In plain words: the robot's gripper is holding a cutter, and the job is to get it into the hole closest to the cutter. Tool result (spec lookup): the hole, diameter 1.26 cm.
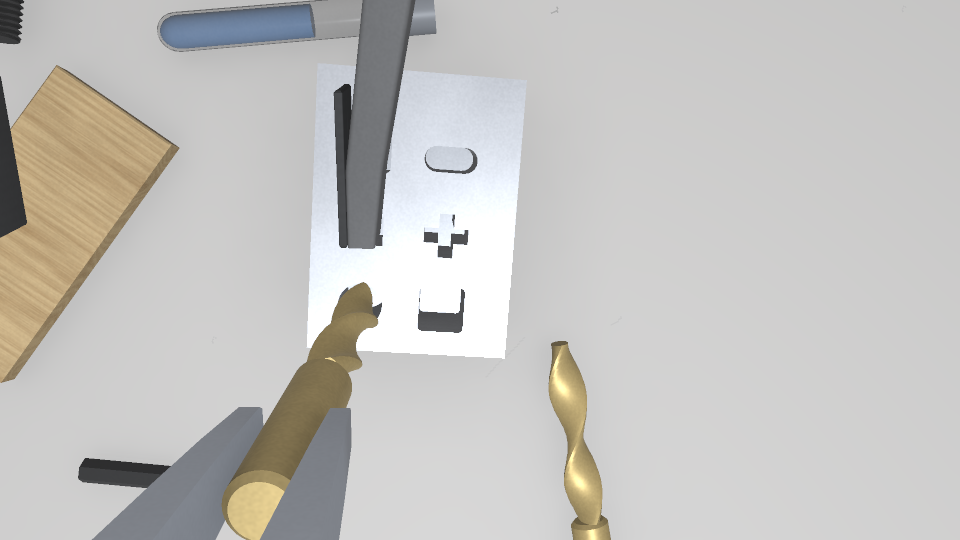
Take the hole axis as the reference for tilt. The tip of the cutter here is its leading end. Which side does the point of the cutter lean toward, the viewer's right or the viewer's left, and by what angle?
The viewer's right, 3°
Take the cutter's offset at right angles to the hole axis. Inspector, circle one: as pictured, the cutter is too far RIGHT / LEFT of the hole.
Right
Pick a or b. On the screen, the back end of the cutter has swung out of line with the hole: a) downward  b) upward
a
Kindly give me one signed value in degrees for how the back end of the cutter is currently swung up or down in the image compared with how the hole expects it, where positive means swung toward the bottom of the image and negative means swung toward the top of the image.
+5°
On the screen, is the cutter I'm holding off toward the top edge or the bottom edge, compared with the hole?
top
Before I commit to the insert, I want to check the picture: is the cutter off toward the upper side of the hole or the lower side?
It's off toward the upper side in the picture.
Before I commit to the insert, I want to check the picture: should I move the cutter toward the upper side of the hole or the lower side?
Move it toward the lower side in the picture.
